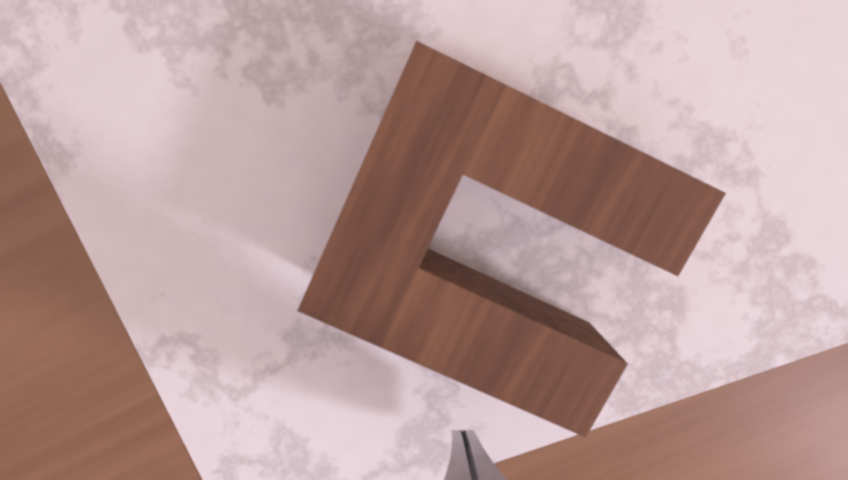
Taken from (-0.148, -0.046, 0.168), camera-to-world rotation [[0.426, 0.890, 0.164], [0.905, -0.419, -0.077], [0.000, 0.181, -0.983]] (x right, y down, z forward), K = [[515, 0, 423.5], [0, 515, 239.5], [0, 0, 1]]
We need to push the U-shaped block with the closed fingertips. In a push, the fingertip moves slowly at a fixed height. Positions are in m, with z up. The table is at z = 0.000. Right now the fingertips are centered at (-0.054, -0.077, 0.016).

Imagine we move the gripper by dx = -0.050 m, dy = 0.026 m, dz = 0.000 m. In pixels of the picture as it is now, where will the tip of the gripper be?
(471, 283)

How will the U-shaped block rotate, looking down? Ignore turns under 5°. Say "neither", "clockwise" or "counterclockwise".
neither

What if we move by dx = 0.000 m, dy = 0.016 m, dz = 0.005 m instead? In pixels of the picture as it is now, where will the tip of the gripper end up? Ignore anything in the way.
(510, 440)

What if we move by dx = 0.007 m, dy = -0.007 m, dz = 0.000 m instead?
(451, 476)

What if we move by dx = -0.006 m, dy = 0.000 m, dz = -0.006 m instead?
(453, 426)
